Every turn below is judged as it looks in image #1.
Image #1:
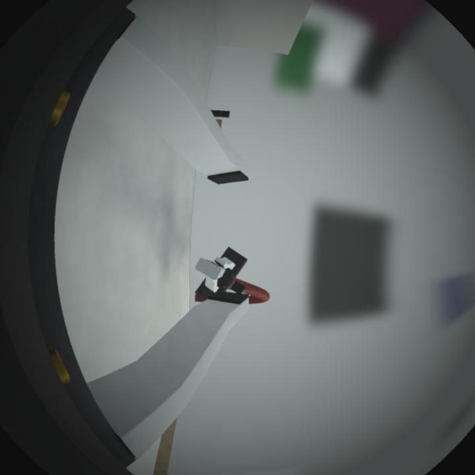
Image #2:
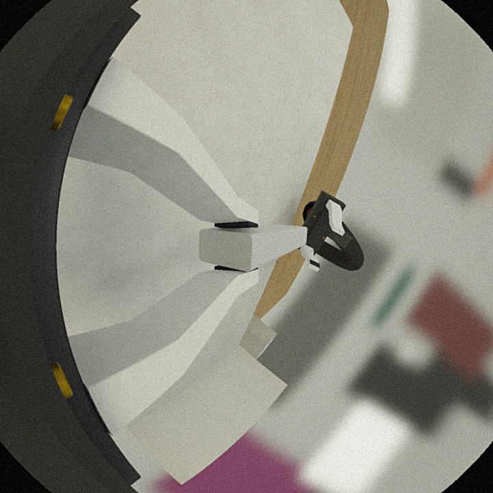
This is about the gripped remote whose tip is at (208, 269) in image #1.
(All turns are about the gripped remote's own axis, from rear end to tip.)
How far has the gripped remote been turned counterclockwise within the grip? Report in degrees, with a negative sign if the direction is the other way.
8

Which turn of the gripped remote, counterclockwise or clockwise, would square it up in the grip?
Clockwise
